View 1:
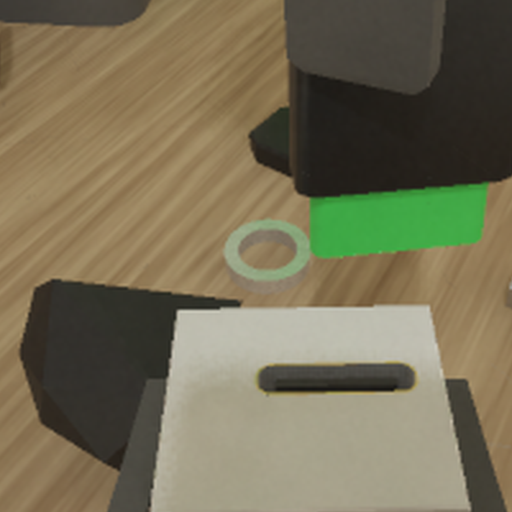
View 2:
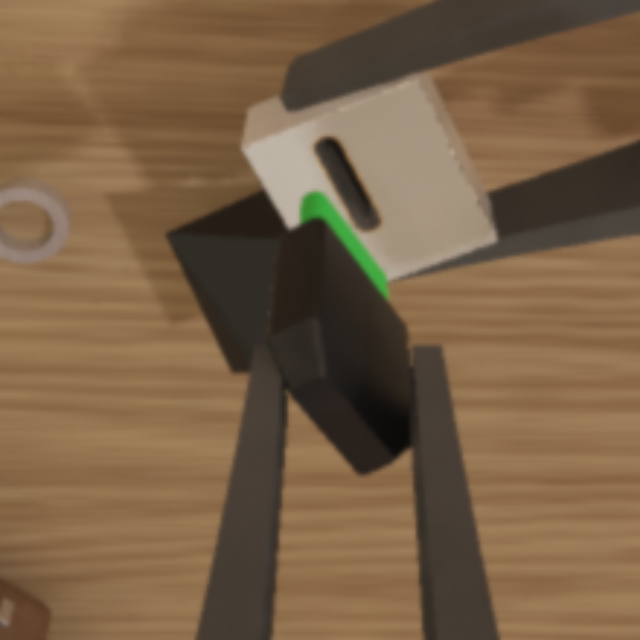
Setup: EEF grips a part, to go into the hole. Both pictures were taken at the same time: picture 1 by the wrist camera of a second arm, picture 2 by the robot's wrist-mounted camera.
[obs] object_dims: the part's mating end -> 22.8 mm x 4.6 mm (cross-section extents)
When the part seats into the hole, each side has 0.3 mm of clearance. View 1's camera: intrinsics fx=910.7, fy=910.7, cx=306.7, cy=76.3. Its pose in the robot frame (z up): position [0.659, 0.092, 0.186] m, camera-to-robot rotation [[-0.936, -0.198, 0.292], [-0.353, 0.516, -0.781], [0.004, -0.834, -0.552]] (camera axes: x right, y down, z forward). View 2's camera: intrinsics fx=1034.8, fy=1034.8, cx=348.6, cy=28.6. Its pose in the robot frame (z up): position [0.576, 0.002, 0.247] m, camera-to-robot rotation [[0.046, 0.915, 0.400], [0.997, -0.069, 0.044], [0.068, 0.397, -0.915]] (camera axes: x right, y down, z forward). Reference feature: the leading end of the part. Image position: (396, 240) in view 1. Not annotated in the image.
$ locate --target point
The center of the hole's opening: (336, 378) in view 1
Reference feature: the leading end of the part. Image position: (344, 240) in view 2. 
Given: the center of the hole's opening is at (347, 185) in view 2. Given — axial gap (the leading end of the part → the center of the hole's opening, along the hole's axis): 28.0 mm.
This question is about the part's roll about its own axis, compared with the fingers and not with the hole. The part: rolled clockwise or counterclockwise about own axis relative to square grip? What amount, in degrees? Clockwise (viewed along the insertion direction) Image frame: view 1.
32 degrees counterclockwise
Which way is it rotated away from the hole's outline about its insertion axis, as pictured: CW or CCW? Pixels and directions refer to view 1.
CCW
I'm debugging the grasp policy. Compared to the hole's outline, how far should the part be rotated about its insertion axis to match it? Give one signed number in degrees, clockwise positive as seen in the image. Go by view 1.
7°
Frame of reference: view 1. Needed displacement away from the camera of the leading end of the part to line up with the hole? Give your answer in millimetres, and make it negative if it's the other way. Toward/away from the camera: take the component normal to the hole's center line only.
2
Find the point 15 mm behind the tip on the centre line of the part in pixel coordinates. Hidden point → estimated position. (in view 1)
(402, 144)
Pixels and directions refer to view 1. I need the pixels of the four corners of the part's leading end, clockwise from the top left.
(307, 237), (474, 221), (485, 243), (313, 260)
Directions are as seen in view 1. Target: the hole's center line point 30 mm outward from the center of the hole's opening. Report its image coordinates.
(340, 215)
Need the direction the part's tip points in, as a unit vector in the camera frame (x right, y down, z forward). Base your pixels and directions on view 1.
[0.00, 0.87, 0.49]
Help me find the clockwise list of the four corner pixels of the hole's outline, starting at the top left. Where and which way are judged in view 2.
(309, 143), (334, 133), (384, 225), (360, 234)
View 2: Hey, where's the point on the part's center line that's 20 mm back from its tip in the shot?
(343, 322)
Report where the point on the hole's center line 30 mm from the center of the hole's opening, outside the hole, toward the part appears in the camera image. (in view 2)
(347, 285)
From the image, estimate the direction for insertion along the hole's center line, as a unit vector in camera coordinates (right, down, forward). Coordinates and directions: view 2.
[0.00, -0.43, 0.90]
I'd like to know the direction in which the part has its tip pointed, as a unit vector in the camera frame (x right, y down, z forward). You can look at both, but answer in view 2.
[0.00, -0.43, 0.90]
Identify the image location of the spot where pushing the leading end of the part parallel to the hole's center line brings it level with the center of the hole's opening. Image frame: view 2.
(345, 151)
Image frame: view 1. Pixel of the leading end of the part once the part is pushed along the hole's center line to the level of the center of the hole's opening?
(386, 392)
